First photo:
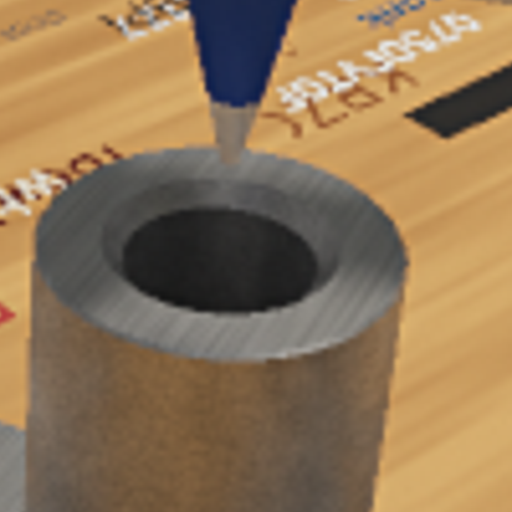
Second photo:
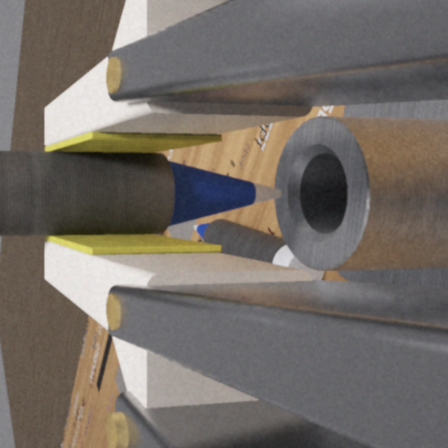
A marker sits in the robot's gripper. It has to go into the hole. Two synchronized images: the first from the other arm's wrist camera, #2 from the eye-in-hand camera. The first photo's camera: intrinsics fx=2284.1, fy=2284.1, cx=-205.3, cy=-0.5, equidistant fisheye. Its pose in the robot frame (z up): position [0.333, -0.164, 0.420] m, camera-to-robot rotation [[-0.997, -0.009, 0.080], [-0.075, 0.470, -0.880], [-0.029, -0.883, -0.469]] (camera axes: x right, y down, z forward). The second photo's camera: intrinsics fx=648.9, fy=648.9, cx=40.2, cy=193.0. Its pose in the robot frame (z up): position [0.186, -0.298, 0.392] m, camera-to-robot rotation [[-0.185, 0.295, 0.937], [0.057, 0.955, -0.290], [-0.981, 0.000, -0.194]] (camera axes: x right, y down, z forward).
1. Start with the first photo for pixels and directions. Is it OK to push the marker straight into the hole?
Yes. It's lined up and straight, so guide it straight in.
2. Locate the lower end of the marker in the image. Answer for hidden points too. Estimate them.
x=229, y=160
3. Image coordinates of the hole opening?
x=221, y=243
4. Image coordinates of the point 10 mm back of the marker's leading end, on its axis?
x=237, y=62
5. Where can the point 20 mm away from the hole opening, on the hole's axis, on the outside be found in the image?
x=236, y=51
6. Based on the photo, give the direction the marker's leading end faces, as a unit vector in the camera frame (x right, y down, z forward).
[0.03, 0.88, 0.47]
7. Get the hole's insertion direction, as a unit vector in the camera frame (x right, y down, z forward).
[0.03, 0.88, 0.47]
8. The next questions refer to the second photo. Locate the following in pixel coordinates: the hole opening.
x=315, y=193
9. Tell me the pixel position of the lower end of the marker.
x=279, y=193
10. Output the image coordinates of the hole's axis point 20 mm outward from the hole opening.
x=232, y=193
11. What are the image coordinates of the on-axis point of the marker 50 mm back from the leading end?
x=58, y=193
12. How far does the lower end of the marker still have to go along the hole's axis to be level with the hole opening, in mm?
9 mm
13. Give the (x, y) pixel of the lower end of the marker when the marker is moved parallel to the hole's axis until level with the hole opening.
x=315, y=193
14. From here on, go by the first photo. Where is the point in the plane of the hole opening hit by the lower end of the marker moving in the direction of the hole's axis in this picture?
x=222, y=243
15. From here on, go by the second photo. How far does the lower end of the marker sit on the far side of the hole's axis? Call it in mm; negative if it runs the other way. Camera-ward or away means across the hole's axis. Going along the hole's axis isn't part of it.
0
